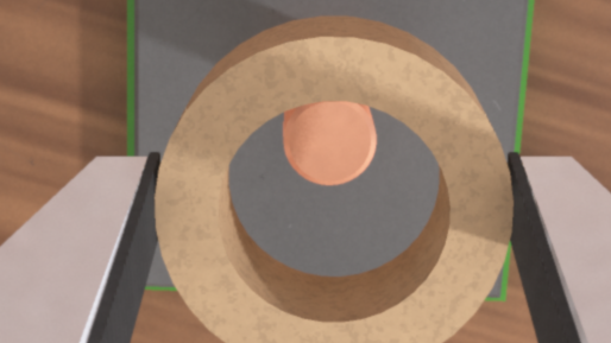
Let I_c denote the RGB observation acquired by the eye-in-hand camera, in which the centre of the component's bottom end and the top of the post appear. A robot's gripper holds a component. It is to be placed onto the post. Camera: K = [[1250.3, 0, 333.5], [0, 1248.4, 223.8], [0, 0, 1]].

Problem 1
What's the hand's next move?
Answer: It's lined up and straight, so guide it straight on.
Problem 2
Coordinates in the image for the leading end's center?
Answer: (334, 177)
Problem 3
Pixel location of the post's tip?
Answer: (330, 141)
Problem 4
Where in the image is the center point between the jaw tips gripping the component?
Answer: (334, 184)
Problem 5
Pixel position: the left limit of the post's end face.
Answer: (289, 142)
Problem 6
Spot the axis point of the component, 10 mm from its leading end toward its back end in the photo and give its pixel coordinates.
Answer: (334, 205)
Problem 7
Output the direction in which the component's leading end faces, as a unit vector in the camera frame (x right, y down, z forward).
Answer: [0.00, -0.31, 0.95]
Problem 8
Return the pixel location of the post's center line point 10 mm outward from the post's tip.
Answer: (333, 163)
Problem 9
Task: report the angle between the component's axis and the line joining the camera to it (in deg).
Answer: 16
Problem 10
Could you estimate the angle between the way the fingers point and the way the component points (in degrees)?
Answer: 9
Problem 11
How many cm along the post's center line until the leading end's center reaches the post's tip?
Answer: Can't tell exactly from nearly end-on: roughly 0.9 to 2.5 cm. A look from the side would help.
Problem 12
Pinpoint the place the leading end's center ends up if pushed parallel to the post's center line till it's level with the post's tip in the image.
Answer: (330, 148)
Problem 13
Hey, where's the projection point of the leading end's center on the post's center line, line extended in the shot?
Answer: (333, 170)
